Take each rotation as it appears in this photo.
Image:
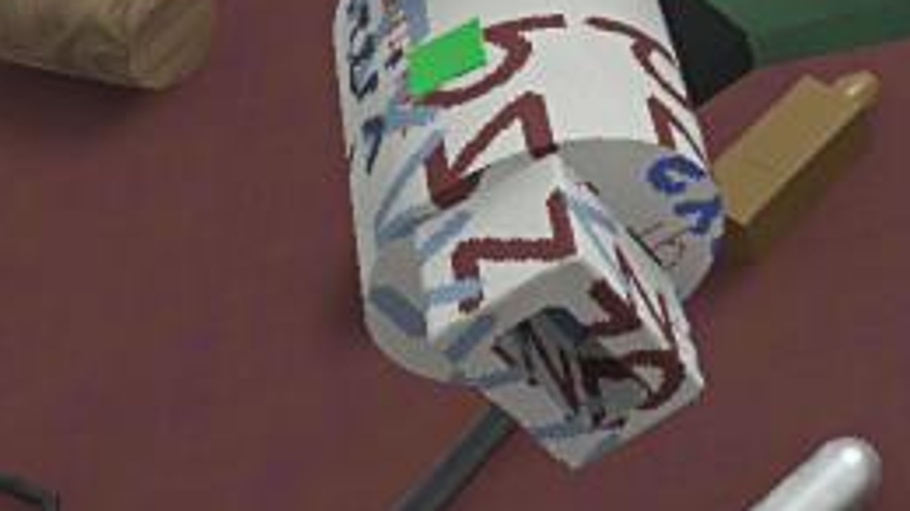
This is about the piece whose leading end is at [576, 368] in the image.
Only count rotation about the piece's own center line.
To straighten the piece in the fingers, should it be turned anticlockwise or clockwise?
Clockwise
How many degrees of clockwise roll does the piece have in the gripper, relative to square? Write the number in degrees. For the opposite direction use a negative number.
-14
